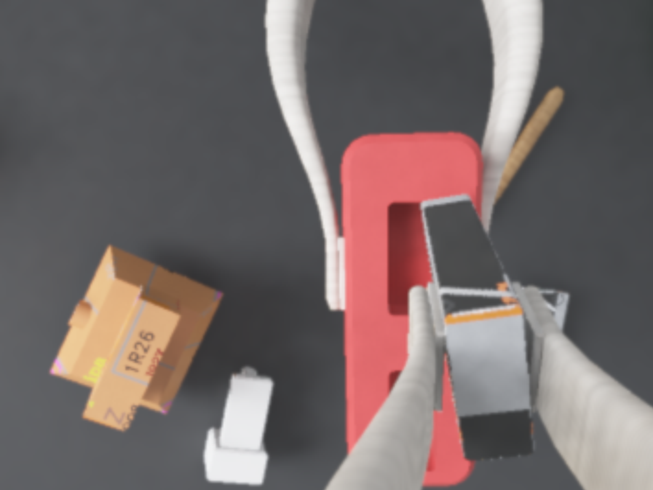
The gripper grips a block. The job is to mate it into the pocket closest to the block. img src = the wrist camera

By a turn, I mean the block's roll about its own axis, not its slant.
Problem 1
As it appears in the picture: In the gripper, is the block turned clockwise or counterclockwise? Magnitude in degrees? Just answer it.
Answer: Counterclockwise, 9.2°

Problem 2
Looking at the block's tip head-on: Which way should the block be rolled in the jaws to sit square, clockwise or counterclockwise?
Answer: Counterclockwise

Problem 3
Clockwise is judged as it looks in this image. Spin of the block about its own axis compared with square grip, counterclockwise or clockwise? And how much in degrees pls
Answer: Counterclockwise, 9.2°
